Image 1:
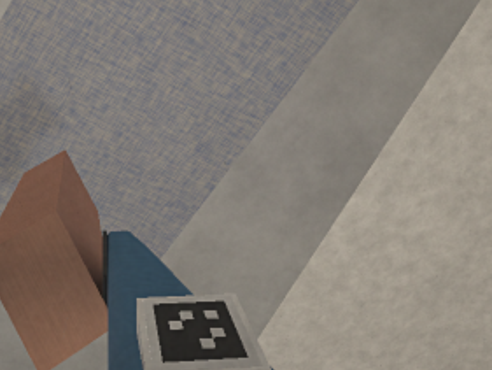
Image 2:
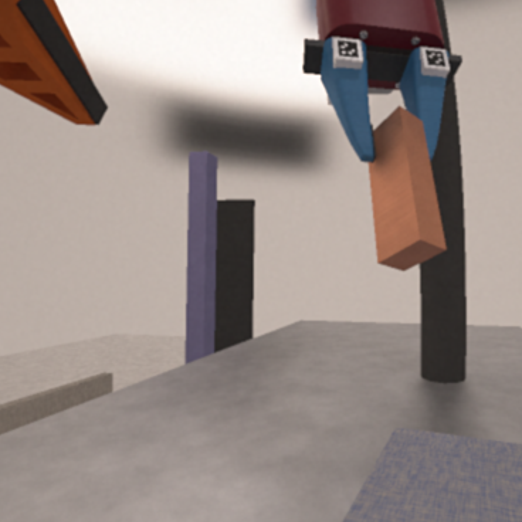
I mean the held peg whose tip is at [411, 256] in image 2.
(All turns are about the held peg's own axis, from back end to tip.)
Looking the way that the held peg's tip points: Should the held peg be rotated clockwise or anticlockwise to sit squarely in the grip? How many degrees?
29 degrees clockwise
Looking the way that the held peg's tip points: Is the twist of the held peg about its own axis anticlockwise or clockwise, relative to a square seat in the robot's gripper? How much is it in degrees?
29 degrees anticlockwise
